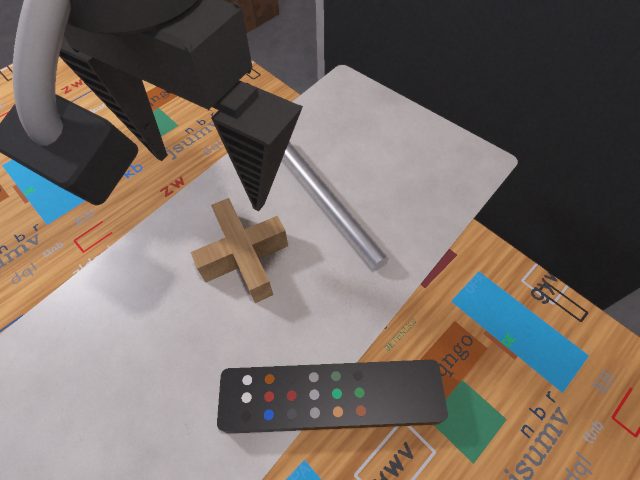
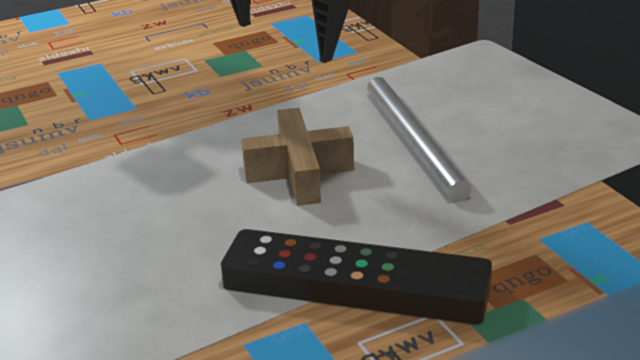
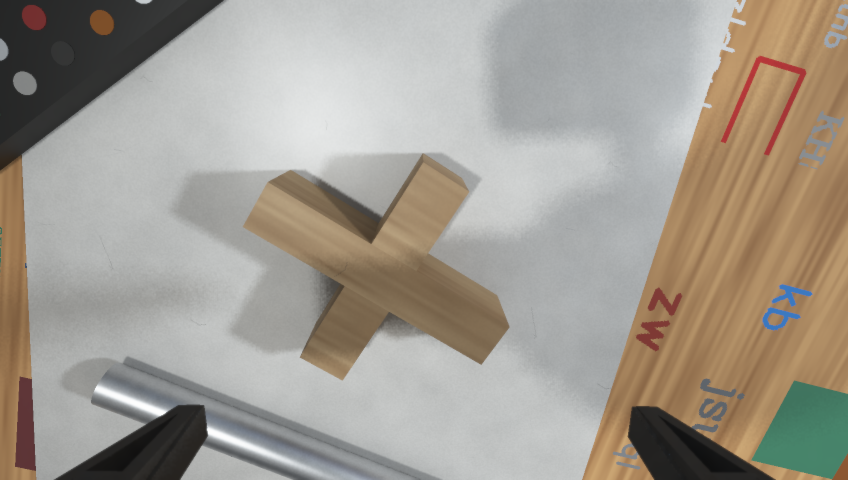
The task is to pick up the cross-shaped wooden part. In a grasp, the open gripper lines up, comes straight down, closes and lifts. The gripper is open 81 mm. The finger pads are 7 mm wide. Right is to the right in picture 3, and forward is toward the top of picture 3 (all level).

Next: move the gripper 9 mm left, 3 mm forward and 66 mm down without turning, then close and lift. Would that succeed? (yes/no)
no

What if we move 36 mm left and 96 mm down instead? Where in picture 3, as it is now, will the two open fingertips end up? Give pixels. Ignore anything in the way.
(217, 261) and (430, 262)
